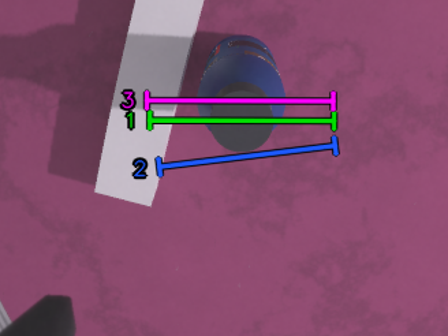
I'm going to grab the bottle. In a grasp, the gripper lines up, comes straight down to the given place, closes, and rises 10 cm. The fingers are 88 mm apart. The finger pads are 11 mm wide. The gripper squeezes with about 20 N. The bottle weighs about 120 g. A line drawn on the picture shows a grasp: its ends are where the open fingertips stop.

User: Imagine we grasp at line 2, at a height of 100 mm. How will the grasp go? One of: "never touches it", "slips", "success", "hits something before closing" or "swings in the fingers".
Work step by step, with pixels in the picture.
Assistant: Open fingertips: (159, 166) and (335, 145)
Way in: clear.
Between the pads: nothing. They close 3 mm to the side of it.
Answer: never touches it
